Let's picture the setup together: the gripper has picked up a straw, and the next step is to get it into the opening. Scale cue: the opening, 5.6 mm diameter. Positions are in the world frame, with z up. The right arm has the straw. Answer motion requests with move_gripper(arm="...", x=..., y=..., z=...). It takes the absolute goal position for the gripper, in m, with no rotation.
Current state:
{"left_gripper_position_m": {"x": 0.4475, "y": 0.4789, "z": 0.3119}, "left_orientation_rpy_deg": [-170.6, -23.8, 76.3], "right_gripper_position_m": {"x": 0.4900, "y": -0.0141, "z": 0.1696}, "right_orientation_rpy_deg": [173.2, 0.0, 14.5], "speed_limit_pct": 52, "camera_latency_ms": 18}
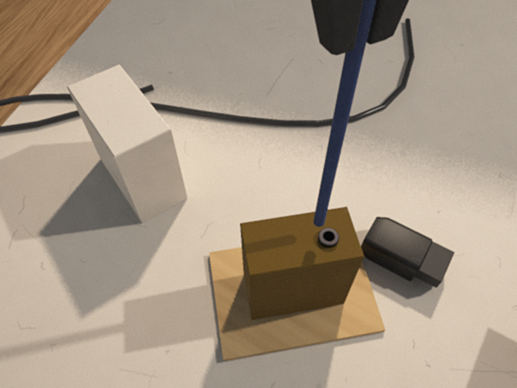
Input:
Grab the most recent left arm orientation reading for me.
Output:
[-170.6, -23.8, 76.3]
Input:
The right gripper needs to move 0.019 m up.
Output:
move_gripper(arm="right", x=0.4900, y=-0.0141, z=0.1886)
